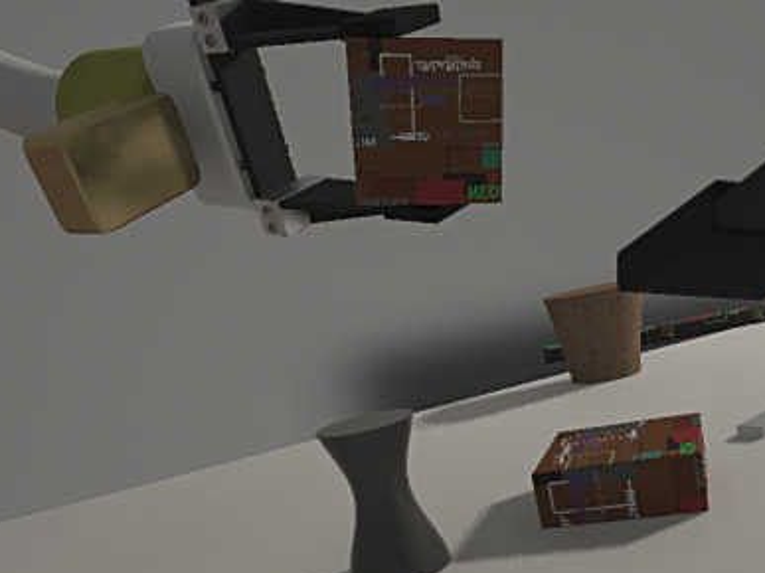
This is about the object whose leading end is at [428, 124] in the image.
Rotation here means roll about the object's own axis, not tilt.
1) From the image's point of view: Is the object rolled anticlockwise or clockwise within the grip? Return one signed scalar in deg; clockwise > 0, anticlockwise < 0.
10.9
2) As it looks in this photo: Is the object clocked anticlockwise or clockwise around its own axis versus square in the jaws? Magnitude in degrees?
clockwise, 10.9°
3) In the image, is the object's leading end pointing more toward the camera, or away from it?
toward
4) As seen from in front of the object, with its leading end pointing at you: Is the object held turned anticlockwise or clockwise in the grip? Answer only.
clockwise
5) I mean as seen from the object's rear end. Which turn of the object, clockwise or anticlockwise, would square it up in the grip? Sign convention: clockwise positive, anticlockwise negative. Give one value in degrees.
10.9
